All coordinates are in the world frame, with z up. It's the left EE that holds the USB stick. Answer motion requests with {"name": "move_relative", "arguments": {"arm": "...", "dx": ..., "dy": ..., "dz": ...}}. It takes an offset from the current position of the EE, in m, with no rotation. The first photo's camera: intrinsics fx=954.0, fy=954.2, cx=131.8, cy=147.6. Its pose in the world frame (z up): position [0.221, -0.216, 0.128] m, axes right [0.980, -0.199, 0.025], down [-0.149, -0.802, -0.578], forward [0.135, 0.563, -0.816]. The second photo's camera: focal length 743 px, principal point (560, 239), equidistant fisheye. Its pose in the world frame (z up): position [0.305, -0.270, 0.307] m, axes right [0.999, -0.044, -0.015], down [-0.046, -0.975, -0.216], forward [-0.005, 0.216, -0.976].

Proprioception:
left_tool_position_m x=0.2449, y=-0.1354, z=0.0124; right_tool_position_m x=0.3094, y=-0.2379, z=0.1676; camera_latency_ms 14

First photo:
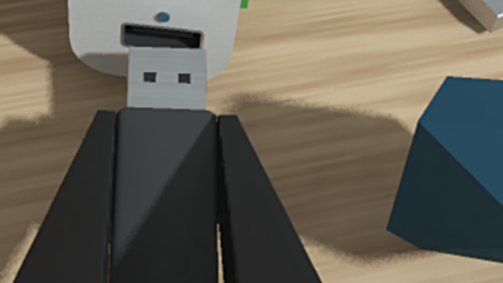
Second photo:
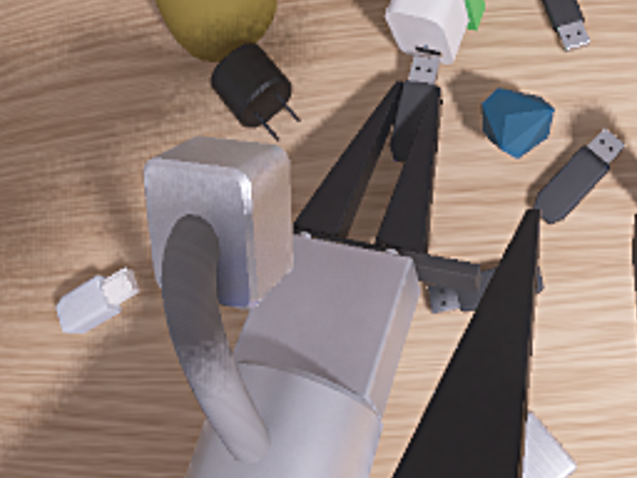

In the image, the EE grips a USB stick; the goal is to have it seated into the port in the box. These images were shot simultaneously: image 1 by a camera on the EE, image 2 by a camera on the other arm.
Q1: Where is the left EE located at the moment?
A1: x=0.2449, y=-0.1354, z=0.0124
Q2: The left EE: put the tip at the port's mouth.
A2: {"name": "move_relative", "arguments": {"arm": "left", "dx": 0.0001, "dy": 0.0041, "dz": -0.0008}}
